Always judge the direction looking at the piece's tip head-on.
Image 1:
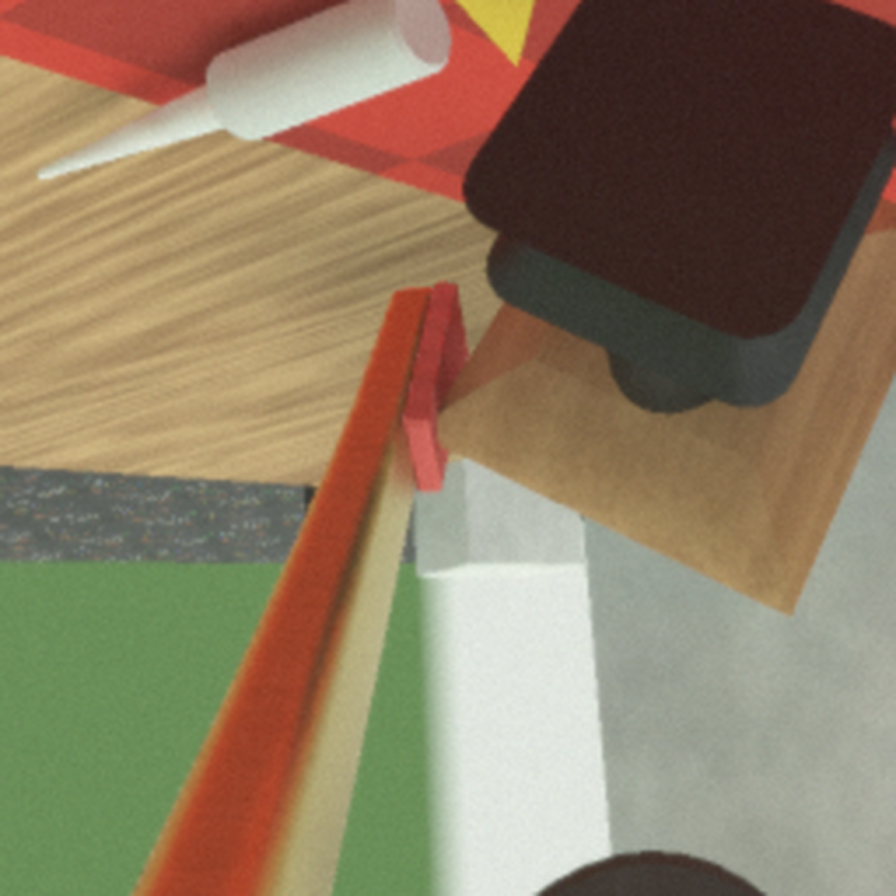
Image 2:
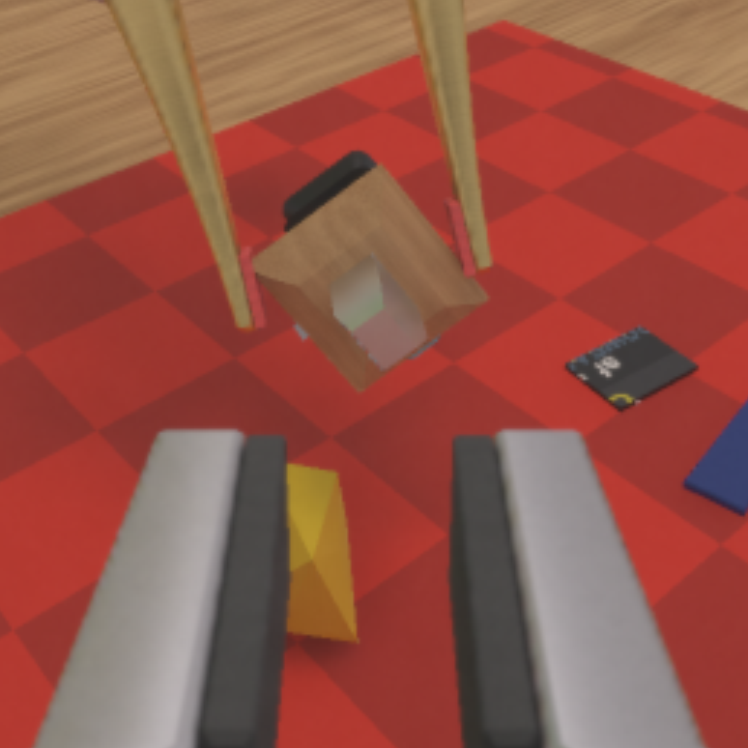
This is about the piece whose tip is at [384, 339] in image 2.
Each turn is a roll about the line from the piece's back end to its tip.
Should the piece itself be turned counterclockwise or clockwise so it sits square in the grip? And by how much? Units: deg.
25° clockwise

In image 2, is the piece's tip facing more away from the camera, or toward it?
toward
